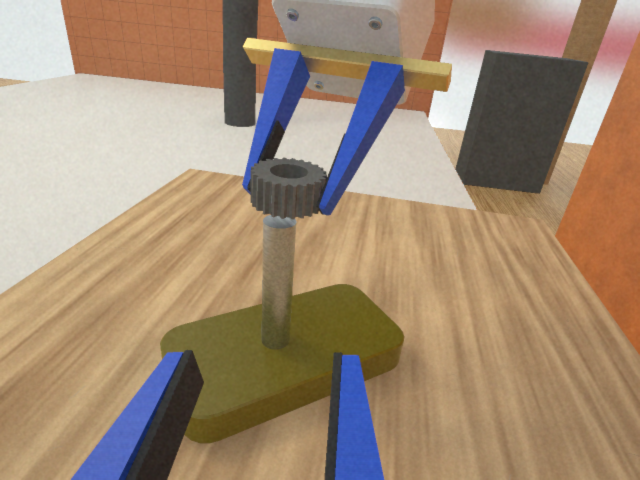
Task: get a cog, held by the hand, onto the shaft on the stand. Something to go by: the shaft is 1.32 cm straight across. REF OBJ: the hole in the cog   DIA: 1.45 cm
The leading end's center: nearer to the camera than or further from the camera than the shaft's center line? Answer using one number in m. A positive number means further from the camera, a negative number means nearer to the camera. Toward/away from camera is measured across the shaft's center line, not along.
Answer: 0.003
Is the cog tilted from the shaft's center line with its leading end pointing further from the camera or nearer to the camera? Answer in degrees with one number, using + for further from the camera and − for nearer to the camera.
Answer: 2
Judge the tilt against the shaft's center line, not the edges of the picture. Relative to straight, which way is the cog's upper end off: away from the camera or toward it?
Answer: Its upper end is off toward the camera.
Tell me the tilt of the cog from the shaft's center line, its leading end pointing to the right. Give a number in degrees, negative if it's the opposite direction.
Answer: 0
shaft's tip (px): (279, 221)
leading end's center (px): (287, 202)
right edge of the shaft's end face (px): (296, 221)
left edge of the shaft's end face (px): (263, 220)
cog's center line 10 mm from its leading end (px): (288, 178)
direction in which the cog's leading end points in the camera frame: [-0.10, 0.85, 0.52]
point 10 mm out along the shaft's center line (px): (280, 197)
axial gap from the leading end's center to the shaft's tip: 0.007 m
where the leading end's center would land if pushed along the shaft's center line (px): (286, 217)
